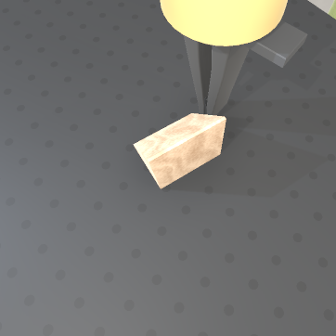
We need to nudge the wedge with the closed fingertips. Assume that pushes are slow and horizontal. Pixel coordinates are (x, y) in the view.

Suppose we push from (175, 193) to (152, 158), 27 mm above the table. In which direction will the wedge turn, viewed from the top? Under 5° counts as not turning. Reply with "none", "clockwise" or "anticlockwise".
clockwise

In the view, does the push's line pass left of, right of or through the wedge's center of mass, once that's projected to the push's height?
Left of it

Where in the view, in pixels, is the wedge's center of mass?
(179, 145)

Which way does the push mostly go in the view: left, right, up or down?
up
